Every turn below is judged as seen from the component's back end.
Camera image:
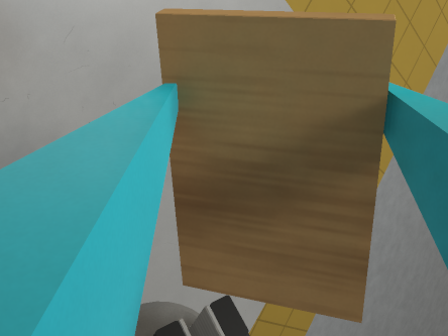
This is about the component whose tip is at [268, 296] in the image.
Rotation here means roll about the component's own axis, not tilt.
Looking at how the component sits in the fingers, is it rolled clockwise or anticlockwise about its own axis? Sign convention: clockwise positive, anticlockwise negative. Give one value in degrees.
15
